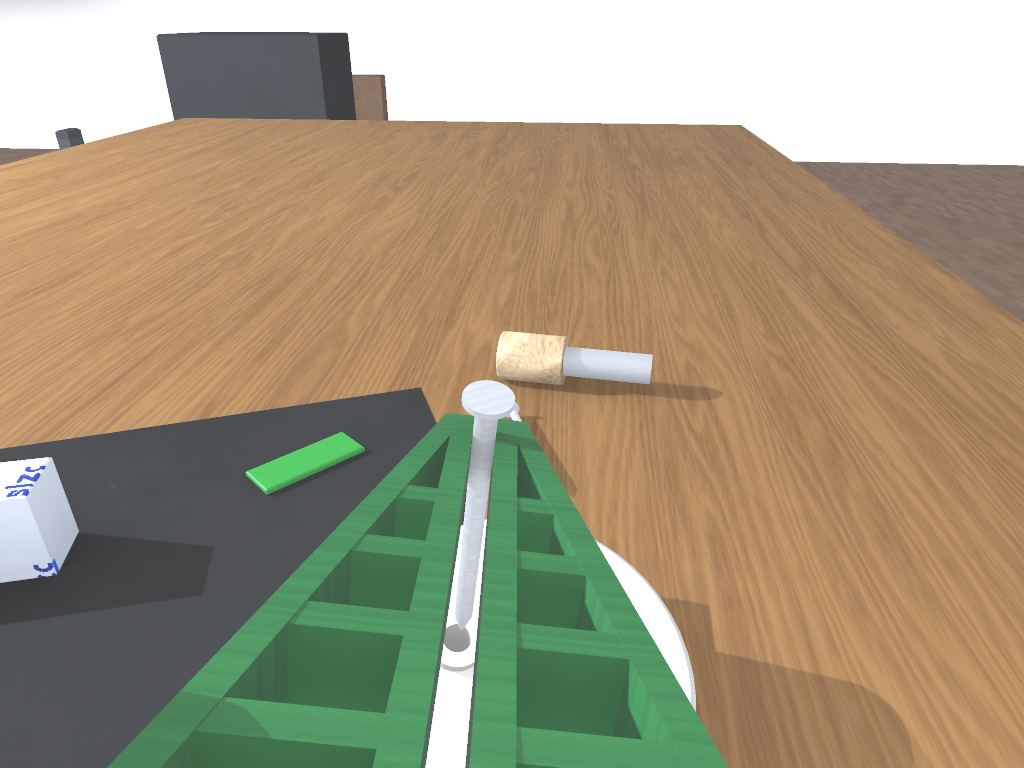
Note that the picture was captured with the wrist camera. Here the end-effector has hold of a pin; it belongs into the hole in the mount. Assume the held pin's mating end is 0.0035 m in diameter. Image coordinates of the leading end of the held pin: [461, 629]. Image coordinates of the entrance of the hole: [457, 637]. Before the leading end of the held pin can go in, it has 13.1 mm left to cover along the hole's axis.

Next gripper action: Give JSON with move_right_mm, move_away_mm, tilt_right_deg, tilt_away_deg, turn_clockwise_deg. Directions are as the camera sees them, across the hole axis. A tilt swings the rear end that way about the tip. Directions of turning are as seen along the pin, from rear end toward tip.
{"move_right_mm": -0.4, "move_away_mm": 4.3, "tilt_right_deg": 5, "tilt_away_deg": -5, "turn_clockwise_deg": 0}
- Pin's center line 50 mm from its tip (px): [482, 450]
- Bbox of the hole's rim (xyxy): [442, 624, 471, 652]
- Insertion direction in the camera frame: [-0.18, 0.70, 0.69]
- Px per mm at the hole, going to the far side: 4.4
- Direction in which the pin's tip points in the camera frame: [-0.11, 0.77, 0.62]
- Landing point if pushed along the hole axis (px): [453, 657]
